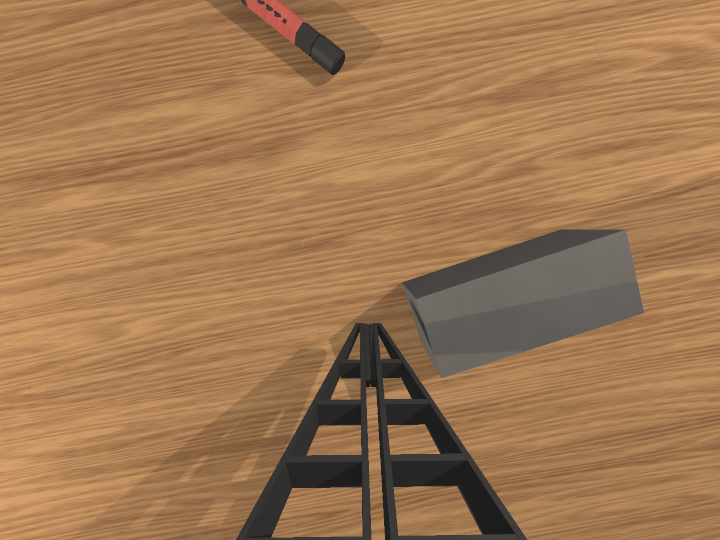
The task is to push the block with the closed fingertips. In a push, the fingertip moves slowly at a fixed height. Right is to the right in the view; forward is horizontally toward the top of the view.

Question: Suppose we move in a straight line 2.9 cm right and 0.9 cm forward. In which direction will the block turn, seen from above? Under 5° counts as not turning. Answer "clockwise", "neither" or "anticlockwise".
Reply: neither
